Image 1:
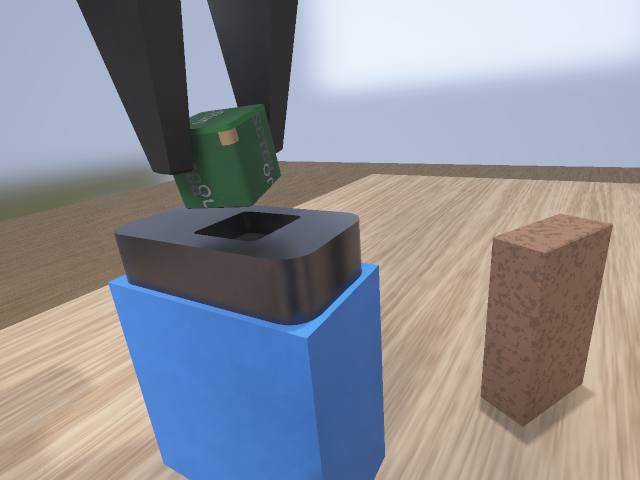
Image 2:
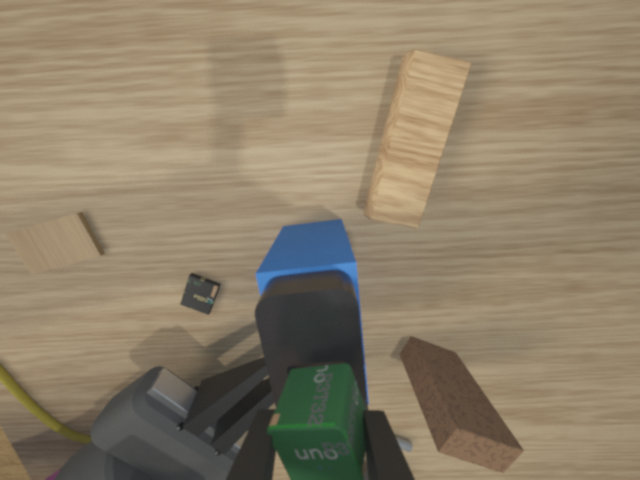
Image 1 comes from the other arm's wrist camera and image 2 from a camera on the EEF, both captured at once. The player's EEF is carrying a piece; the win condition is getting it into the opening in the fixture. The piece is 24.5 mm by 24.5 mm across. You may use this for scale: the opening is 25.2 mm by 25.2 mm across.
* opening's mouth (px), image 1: (248, 224)
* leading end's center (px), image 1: (235, 191)
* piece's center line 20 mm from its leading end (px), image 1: (216, 130)
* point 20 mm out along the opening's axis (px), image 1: (239, 160)
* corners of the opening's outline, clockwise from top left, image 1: (190, 233), (245, 210), (303, 216), (253, 242)
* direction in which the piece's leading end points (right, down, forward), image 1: [0.18, 0.85, 0.50]
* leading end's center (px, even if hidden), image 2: (328, 390)
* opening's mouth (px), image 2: (319, 386)
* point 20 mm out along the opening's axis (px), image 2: (319, 433)
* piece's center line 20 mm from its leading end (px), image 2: (317, 445)
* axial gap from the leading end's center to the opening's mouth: 9.3 mm
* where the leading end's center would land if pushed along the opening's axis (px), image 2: (327, 371)
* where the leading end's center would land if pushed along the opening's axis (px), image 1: (240, 218)
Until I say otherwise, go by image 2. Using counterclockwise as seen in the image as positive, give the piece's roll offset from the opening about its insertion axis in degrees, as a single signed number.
12
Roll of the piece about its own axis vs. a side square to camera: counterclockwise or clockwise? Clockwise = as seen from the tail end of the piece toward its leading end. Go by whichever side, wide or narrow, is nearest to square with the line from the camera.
counterclockwise
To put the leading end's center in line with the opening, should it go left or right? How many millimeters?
left, 3.5 mm
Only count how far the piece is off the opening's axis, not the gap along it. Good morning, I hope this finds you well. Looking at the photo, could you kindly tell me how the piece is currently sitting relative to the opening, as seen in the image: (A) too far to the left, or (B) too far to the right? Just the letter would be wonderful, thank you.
B
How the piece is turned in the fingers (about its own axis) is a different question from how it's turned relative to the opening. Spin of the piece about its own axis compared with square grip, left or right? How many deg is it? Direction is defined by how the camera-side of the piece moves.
left, 19°
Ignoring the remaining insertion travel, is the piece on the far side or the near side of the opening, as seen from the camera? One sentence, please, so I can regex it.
It is on the near side.
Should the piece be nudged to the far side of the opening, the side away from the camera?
Yes
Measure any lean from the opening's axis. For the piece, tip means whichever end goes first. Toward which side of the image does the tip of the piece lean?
Right
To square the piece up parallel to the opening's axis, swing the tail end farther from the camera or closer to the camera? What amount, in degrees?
closer, 2°
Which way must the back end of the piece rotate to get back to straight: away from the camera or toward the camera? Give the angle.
Toward the camera, 2°
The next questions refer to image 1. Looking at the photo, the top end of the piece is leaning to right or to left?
left
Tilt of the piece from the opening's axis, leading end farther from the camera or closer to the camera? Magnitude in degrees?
farther, 9°
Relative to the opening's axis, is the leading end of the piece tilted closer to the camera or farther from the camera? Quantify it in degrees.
farther, 9°
